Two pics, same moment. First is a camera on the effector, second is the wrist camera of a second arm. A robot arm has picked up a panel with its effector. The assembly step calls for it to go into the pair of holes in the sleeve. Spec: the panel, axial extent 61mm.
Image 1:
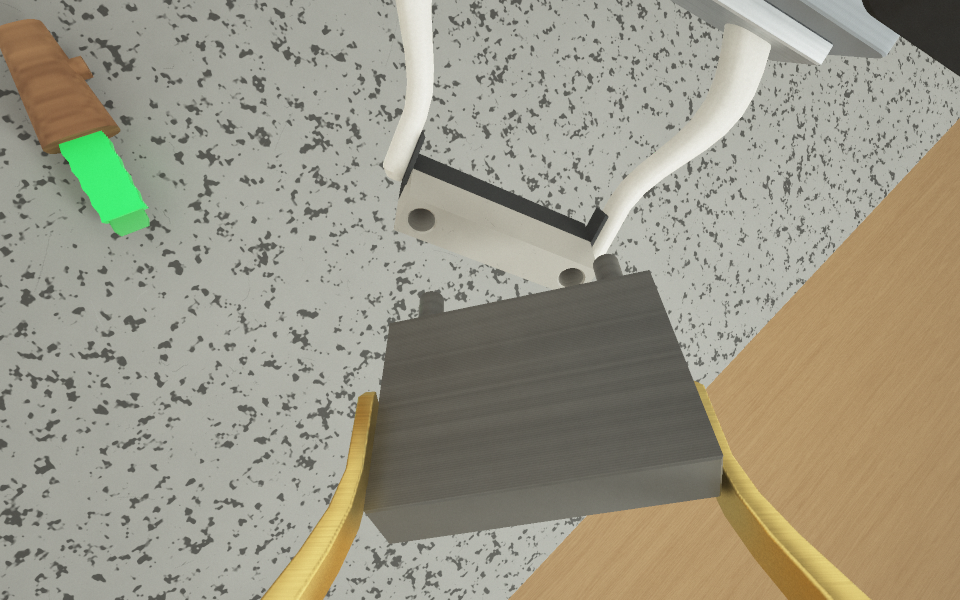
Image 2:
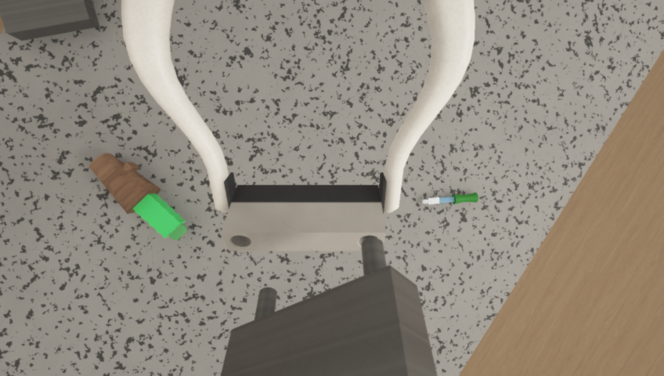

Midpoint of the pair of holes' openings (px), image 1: [499, 251]
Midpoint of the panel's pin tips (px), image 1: [516, 281]
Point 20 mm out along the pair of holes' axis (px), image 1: [503, 300]
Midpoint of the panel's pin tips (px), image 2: [314, 269]
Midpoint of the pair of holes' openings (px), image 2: [304, 242]
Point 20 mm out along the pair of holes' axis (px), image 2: [300, 296]
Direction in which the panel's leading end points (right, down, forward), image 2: [0.00, -0.70, 0.72]
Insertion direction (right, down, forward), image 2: [0.00, -0.70, 0.72]
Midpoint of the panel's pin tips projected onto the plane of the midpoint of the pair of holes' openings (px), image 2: [316, 241]
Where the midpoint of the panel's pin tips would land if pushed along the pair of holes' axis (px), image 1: [513, 255]
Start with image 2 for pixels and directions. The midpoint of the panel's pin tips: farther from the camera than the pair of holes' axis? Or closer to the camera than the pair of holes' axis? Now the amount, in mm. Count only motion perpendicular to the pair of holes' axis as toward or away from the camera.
Closer, 0.8 mm
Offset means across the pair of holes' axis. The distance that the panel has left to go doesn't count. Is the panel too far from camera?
No
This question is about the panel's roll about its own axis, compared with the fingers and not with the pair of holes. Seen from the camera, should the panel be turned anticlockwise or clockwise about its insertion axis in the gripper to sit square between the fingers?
Clockwise
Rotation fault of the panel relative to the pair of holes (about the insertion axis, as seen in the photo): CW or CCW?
CCW
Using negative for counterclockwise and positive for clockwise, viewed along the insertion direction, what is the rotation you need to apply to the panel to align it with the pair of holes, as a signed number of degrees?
+40.4°
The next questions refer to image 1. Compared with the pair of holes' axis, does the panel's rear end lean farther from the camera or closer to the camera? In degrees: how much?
0.0 degrees
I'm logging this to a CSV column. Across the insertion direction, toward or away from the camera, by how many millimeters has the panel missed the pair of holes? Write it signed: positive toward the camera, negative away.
-1.8
